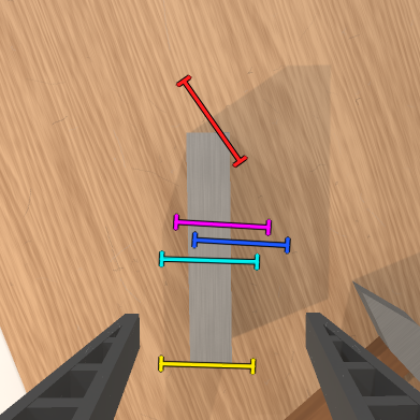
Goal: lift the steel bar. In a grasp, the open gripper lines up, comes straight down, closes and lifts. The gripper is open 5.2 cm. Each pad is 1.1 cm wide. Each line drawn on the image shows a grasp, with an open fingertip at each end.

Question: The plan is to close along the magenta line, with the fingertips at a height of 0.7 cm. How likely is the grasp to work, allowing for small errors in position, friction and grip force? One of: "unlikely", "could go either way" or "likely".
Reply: likely
